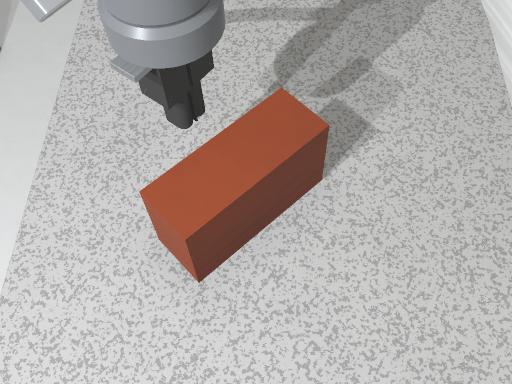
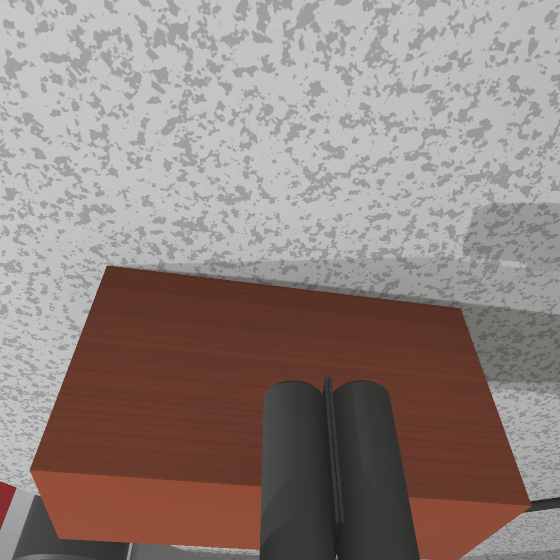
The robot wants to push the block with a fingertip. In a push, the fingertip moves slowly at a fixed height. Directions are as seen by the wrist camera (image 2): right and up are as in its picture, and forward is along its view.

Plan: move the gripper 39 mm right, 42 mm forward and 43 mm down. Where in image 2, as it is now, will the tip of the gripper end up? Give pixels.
[432, 504]

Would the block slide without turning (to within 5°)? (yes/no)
no

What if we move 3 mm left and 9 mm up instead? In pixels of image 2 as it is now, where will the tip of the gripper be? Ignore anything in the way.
[312, 369]

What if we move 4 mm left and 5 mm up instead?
[309, 386]

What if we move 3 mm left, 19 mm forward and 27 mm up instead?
[308, 290]

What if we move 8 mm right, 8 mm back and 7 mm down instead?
[363, 447]
